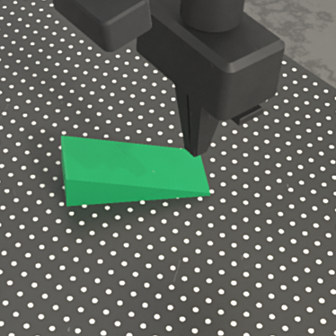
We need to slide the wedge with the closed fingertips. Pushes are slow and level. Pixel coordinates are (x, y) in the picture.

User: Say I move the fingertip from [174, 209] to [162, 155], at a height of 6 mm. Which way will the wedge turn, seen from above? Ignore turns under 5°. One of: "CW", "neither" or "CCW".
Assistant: CCW
